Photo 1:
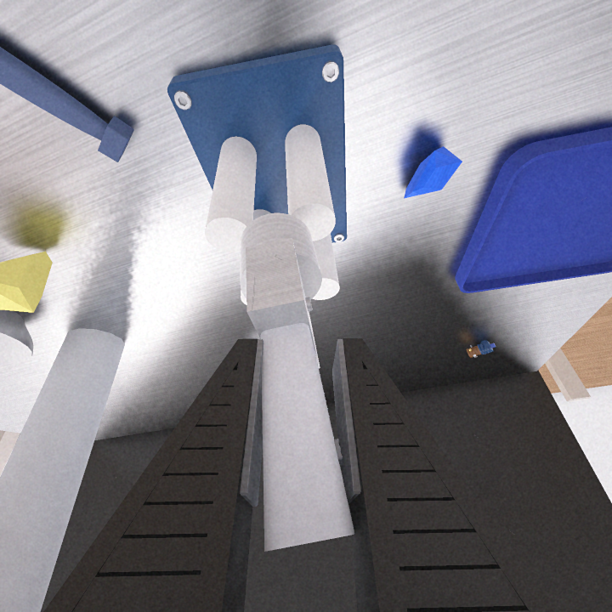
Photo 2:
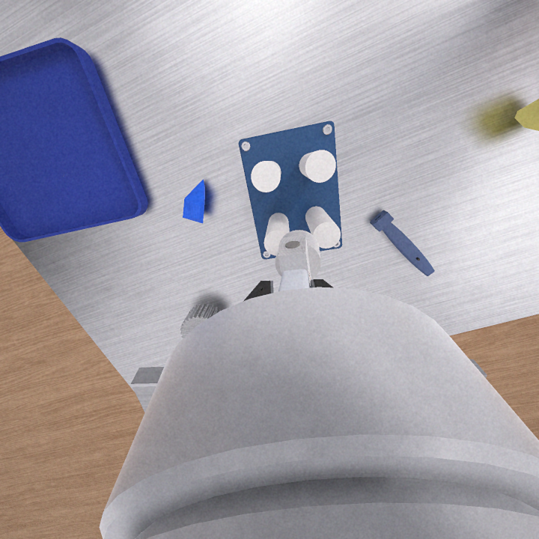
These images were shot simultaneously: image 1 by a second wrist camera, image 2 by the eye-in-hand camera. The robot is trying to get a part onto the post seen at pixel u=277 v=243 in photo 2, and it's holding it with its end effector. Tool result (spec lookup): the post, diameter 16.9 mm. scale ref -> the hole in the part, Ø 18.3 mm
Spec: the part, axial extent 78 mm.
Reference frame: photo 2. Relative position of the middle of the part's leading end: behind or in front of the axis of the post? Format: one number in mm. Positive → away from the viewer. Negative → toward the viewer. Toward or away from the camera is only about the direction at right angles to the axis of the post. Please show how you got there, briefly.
Photo 2: leading end at x=298, y=249, post at x=277, y=243
Photo 1: leading end at x=276, y=244, post at x=312, y=223
Let g be the gap along the axis, d the offset away from photo 2's camera, and s the offset to the right in photo 2
s ≈ 12.8 mm
In photo 2 it looks 2.6 mm out along the axis: 0.3 g + 0.94 d - 0.13 s = 2.6
In photo 1 it looks 5.2 mm out along the axis: 0.64 g - 0.77 d - 0.05 s = 5.2
Solving: g = 10.5 mm, d = 1.2 mm
Answer: 1.2

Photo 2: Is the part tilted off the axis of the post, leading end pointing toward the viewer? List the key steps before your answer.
If it were straight, the part would be seen about 19° from end-on
It's seen about 24° from end-on
Its rear end leans 24 - 19 = 5° away from the viewer, so its leading end points toward the viewer
Answer: yes

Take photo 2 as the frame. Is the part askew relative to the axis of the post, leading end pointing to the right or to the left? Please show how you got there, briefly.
Leading end at x=298, y=249
30 mm back along its center line: x=297, y=274
If it were straight, that would be at x=302, y=269
The difference has a component of 5.2 px to the left
At about 2.06 px/mm, that's 5.2 / 2.06 = 2.5 mm
Its rear end leans asin(2.5 / 30) = 5° that way, so its leading end points to the right
Answer: right

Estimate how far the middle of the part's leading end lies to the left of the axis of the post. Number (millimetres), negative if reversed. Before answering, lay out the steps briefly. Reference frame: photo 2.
Leading end at x=298, y=249, post at x=277, y=243
Gap along the axis ≈ 10.5 mm
Pushed straight on, it lands at x=297, y=243
Its miss has a component of 20.3 px to the right
Scale that way ≈ 1.58 px/mm
Offset = 20.3 / 1.58 = 12.8 mm
Answer: -12.8
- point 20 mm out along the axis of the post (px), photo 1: x=317, y=264
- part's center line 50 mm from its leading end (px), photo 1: x=294, y=382
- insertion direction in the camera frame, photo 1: [-0.07, -0.83, 0.56]
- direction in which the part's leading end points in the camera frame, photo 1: [-0.15, -0.76, 0.63]
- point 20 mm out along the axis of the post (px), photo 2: x=276, y=254
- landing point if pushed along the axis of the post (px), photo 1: x=276, y=223
